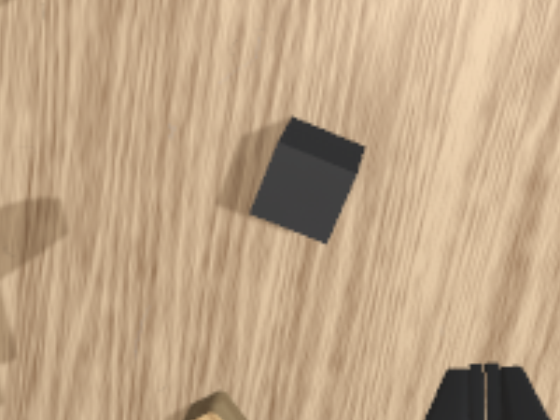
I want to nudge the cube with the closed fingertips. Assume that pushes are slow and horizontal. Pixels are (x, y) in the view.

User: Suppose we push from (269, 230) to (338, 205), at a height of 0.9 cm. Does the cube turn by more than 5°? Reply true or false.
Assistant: true
